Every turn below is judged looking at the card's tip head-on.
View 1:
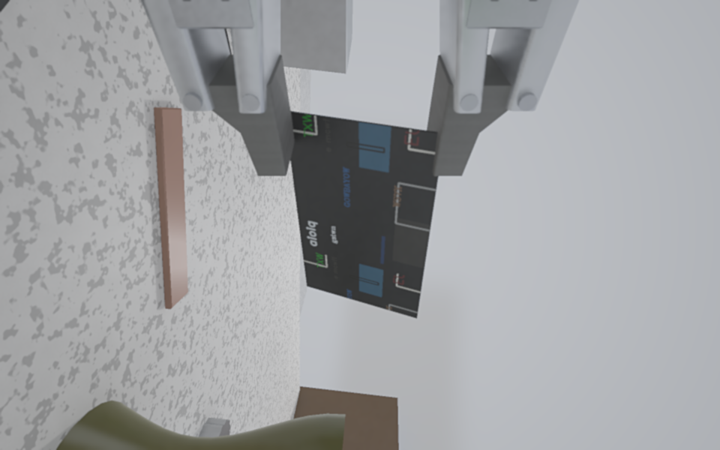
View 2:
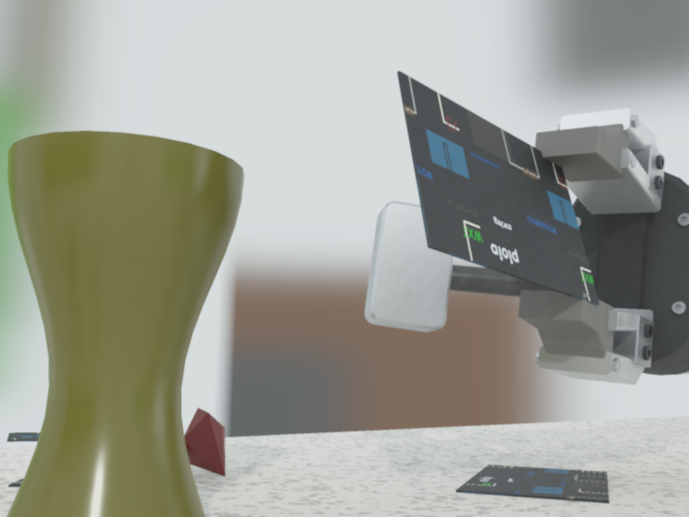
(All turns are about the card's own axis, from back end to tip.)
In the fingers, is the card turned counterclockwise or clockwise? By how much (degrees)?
Counterclockwise, 21 deg
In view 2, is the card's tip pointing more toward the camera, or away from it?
Toward
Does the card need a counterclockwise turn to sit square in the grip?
No
